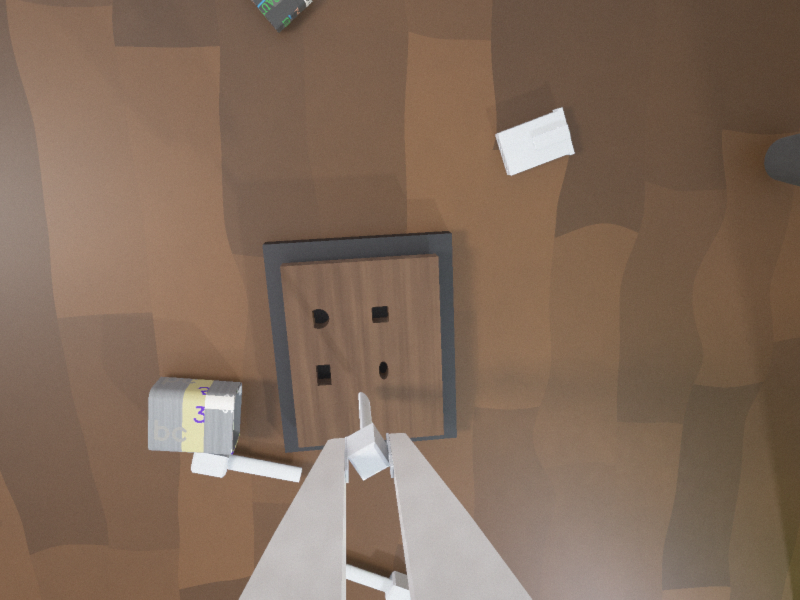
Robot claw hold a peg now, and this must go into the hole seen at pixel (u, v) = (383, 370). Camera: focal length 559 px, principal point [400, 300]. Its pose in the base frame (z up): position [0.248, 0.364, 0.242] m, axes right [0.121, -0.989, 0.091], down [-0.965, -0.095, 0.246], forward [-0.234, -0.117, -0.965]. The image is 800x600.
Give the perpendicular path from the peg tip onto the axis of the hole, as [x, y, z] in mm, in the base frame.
[10.6, -7.4, 0.0]

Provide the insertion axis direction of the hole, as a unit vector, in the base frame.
[0.00, 0.00, -1.00]

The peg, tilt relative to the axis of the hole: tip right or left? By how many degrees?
0°

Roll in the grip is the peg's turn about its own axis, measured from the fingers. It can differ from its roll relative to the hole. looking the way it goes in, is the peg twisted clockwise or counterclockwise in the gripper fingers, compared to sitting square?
counterclockwise

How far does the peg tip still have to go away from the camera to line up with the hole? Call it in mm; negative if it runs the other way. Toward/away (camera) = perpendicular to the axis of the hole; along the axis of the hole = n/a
-8.7

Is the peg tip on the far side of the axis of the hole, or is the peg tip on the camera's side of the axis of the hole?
Far side

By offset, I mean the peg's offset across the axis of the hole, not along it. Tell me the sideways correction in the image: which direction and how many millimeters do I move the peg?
Right, 9.5 mm

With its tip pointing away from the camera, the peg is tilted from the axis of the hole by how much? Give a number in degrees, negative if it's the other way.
-1

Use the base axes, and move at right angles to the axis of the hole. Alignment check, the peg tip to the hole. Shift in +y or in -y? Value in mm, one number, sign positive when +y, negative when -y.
-7.4

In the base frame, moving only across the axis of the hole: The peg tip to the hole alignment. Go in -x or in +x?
+x

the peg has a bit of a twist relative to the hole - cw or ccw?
ccw

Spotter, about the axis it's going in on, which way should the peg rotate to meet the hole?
Clockwise
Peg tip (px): [364, 399]
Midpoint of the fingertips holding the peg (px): [367, 440]
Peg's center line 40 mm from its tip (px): [368, 449]
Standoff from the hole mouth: 7.6 mm
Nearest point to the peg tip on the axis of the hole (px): [384, 377]
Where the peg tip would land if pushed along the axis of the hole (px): [363, 392]
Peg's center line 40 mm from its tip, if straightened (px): [367, 447]
